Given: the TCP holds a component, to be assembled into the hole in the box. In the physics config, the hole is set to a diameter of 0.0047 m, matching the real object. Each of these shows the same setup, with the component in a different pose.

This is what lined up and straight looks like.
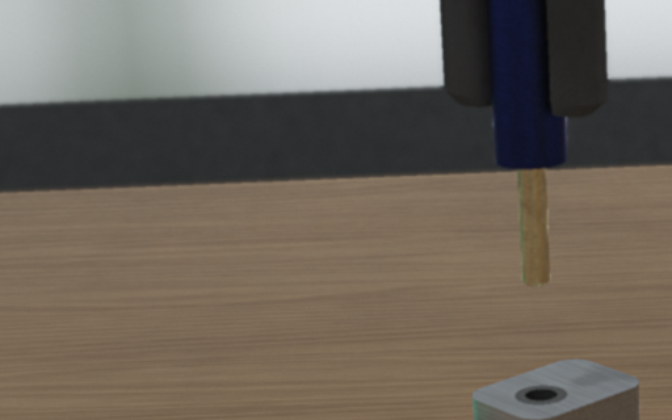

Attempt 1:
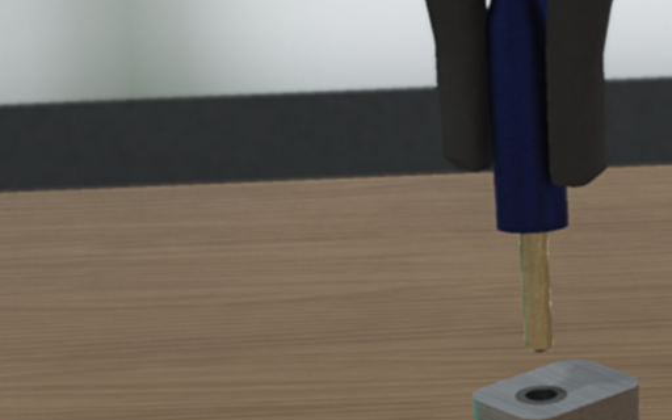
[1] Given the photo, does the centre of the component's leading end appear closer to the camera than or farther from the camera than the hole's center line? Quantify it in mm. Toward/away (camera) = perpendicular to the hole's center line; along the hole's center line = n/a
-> 0 mm
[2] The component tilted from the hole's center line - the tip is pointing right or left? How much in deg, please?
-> right, 1°
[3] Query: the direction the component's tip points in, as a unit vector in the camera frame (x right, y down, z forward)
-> [0.06, 0.98, 0.20]

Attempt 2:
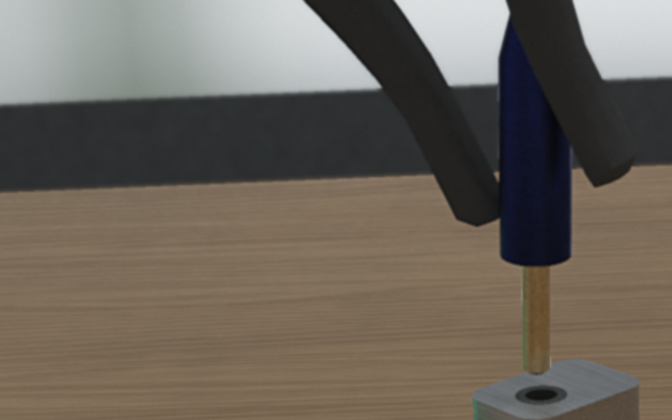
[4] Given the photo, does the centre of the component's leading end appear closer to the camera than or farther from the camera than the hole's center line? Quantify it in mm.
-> farther, 3 mm
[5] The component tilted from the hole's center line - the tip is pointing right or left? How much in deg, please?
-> left, 2°
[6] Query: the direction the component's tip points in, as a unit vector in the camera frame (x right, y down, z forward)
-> [0.01, 0.94, 0.34]

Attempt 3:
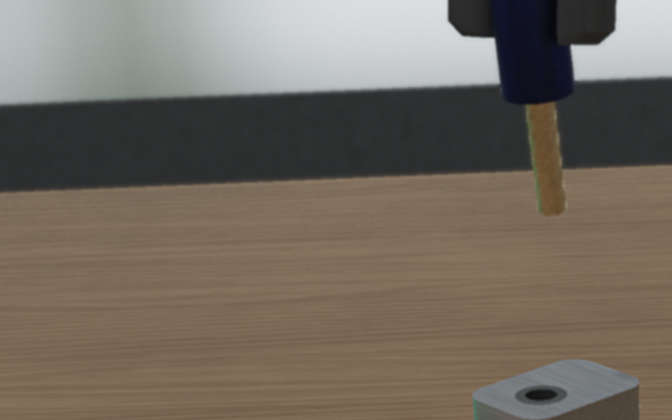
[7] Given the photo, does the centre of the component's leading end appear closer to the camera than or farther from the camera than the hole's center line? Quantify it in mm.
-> closer, 1 mm
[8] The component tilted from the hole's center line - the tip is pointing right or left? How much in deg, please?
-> right, 4°
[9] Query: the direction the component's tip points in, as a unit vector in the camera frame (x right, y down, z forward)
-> [0.12, 0.91, 0.40]

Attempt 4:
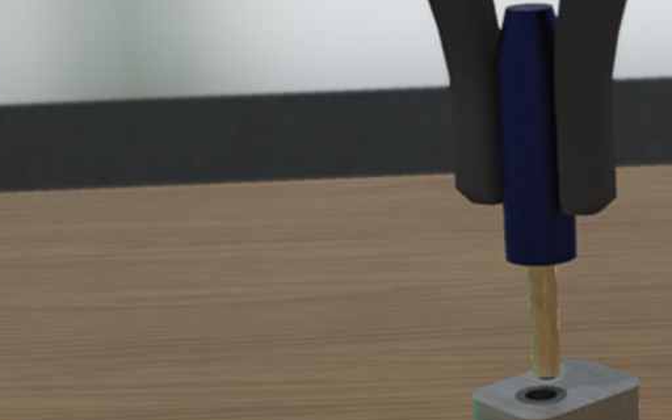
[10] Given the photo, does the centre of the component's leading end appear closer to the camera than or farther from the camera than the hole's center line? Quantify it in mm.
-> farther, 2 mm
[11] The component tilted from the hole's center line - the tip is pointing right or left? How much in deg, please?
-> 0°
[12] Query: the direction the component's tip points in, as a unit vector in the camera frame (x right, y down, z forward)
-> [0.05, 0.96, 0.26]

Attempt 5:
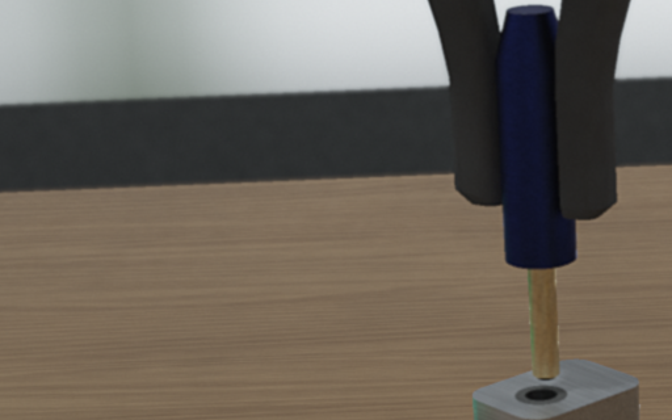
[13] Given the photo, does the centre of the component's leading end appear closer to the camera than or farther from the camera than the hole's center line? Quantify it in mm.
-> farther, 1 mm
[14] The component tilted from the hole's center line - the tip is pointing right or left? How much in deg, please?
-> 0°
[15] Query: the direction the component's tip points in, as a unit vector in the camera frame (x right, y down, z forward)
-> [0.05, 0.95, 0.30]

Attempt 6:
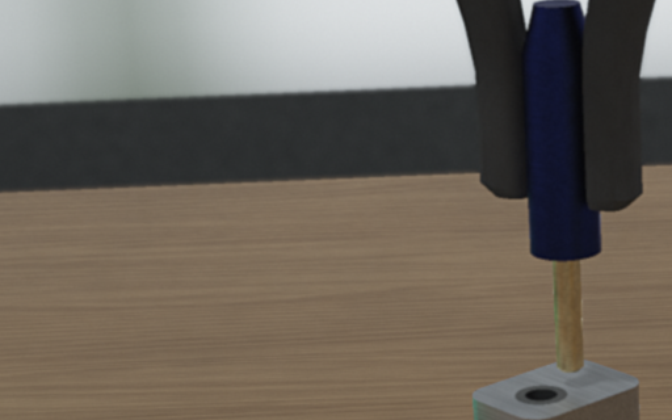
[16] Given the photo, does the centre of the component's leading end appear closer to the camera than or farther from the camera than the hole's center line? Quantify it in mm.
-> farther, 4 mm
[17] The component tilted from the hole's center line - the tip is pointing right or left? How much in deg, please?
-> 0°
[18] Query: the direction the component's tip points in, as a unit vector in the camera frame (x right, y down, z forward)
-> [0.04, 0.96, 0.28]

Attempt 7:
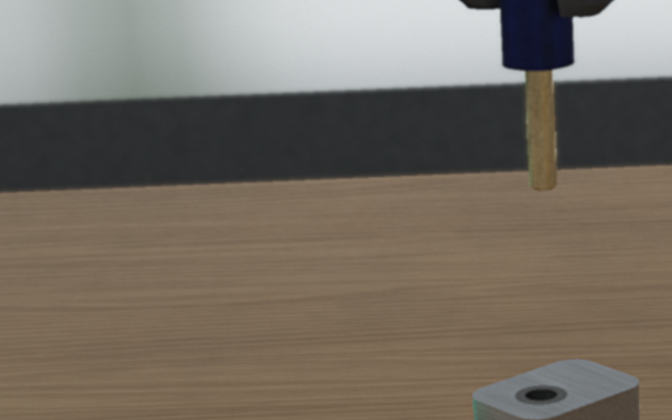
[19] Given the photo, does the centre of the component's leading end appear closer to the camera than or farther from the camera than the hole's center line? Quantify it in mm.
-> farther, 5 mm
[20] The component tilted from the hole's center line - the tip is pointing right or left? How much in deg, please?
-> 0°
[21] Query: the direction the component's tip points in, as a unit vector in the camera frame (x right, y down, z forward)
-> [0.04, 0.96, 0.28]
